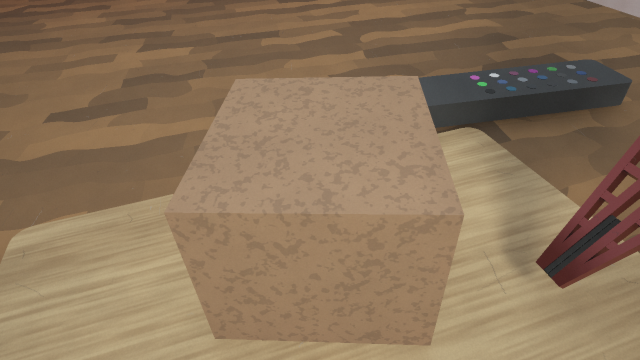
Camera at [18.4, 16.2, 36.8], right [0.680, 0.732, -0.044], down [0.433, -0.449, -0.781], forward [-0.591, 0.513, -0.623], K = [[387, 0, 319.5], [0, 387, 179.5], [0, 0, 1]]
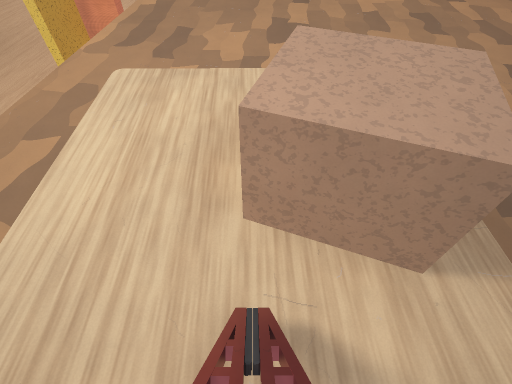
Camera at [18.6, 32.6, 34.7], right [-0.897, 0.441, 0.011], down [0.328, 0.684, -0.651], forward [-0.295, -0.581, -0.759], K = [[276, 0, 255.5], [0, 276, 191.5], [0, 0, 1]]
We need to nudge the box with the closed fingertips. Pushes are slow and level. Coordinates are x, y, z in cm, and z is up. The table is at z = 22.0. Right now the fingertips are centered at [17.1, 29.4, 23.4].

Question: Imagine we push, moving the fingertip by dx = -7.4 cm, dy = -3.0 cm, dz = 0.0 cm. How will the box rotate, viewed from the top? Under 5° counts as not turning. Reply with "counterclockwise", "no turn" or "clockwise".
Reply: counterclockwise

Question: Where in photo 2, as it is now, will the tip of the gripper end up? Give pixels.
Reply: [353, 195]
